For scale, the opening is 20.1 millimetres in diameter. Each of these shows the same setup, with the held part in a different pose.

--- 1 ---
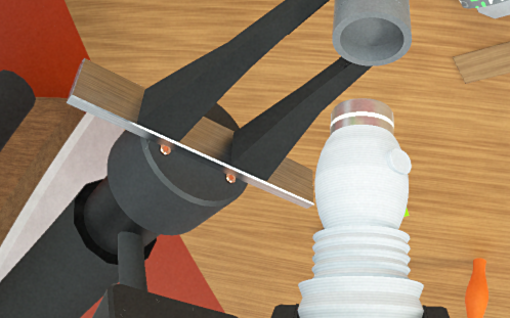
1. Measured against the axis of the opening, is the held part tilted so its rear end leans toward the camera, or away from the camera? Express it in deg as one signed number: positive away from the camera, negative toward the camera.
7.3
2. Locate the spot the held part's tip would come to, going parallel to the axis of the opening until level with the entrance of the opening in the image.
[362, 41]

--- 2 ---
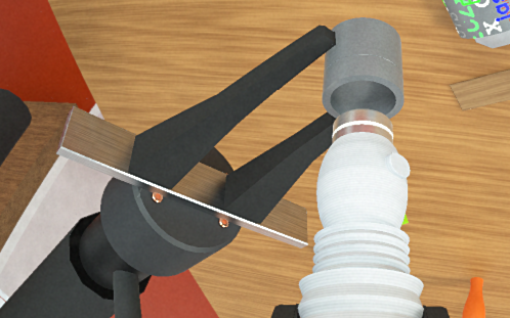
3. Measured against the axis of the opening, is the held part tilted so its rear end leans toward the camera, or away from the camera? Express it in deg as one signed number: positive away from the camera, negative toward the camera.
0.0
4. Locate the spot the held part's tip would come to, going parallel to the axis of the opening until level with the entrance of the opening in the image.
[363, 101]

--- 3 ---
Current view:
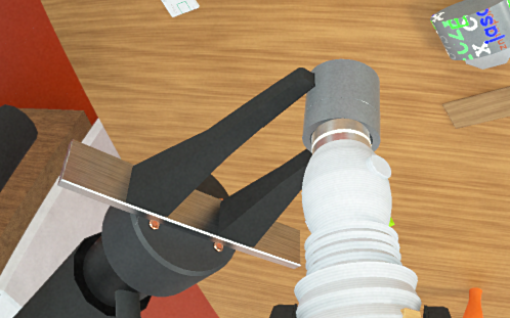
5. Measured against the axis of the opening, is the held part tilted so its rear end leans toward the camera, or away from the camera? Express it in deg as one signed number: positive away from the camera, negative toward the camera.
-5.5
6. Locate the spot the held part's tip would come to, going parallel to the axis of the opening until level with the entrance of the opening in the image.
[340, 126]

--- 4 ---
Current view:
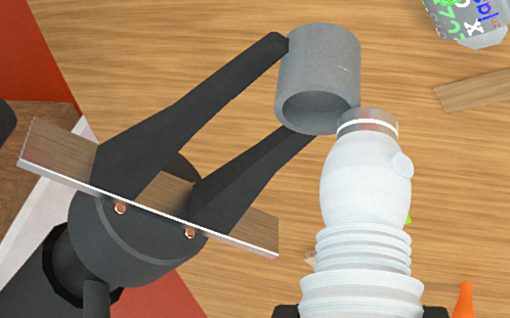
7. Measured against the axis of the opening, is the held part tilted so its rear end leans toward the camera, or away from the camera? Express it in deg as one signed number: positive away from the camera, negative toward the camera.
1.4
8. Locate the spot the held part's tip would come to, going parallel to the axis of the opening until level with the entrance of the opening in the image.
[367, 121]

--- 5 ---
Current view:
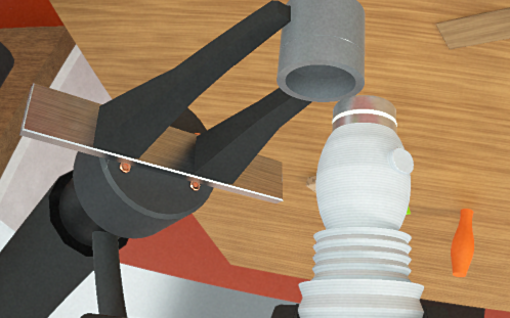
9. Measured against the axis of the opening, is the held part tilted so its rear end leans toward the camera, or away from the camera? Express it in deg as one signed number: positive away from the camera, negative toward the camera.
-0.5
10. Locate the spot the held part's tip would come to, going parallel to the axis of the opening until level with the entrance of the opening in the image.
[364, 84]

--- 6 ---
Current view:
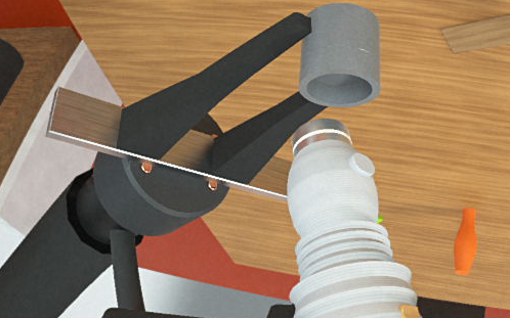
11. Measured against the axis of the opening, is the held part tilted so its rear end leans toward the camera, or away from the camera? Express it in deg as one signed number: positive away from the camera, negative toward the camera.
-15.6
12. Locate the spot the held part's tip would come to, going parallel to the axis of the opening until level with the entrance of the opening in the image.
[321, 94]

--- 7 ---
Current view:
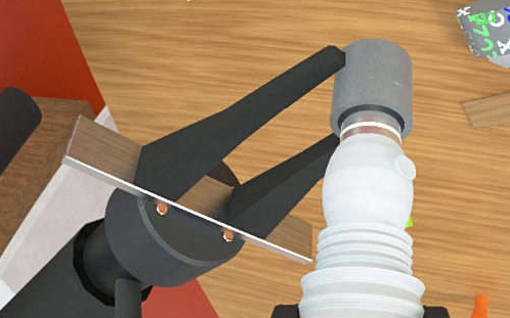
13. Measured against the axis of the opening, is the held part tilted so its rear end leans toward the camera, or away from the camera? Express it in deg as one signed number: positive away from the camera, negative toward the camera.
0.0
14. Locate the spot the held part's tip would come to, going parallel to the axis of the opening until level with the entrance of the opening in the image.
[371, 123]

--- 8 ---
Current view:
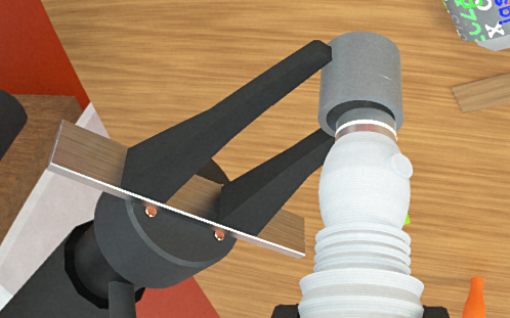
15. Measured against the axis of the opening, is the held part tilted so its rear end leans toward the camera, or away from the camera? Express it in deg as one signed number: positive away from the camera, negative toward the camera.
-0.4
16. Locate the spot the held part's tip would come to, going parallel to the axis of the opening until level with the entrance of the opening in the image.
[366, 123]
